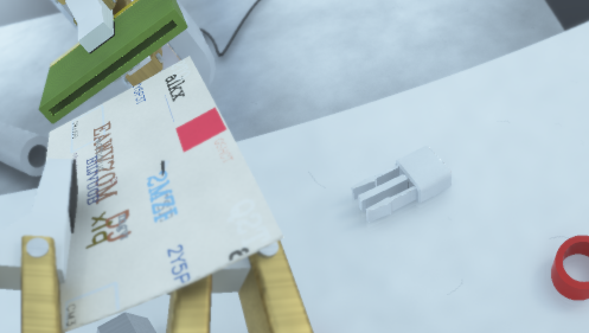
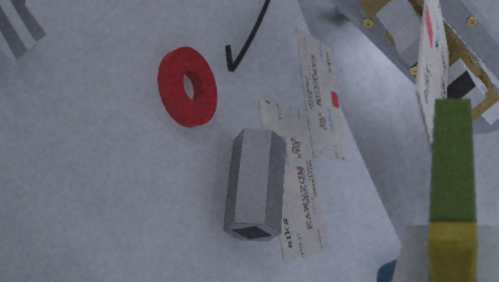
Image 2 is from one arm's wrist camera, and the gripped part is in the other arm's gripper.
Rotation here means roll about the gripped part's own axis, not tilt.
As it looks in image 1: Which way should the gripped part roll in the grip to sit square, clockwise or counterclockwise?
Clockwise
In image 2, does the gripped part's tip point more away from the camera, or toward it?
Toward
